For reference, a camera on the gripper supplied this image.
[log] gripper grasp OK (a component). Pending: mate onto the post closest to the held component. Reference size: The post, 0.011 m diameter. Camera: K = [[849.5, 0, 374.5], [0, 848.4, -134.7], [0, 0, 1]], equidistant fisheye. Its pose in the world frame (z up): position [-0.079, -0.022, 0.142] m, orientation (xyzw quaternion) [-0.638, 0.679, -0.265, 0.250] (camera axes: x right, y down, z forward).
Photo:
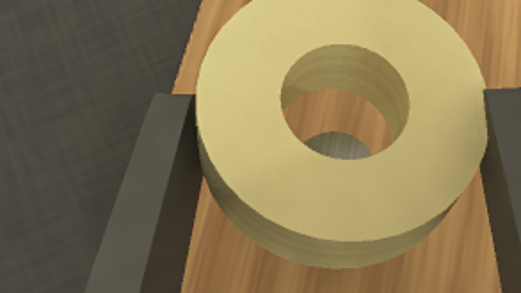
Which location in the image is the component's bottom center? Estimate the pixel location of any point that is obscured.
[333, 140]
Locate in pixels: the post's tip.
[332, 168]
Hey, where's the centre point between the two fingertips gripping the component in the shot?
[339, 114]
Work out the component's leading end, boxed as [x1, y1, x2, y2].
[199, 27, 464, 268]
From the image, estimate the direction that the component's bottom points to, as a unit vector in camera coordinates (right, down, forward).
[-0.15, 0.66, 0.73]
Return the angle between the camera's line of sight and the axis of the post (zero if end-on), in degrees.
22.5
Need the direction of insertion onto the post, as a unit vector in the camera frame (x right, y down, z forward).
[0.00, 0.68, 0.73]
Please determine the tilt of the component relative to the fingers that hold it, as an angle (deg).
63.4
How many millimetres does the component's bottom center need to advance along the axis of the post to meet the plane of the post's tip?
6.0 mm
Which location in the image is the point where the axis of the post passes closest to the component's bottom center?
[330, 150]
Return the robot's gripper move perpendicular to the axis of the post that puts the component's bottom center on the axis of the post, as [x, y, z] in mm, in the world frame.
[-1.4, 0.4, 0.0]
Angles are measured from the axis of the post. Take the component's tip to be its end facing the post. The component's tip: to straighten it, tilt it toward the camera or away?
Toward, by 1.9°.
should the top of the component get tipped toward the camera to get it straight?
no
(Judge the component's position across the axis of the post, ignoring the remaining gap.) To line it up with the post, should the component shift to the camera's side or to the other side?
the camera's side
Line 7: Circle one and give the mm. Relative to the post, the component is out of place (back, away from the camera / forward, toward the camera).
Back, away from the camera, 1.4 mm
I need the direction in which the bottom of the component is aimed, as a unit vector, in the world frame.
[0.02, 0.15, -0.99]
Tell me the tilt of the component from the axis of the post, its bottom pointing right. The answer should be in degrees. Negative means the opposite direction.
-8.8
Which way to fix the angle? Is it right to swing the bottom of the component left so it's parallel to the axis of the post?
No
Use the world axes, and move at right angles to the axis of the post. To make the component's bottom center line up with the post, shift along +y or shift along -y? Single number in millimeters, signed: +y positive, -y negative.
0.4
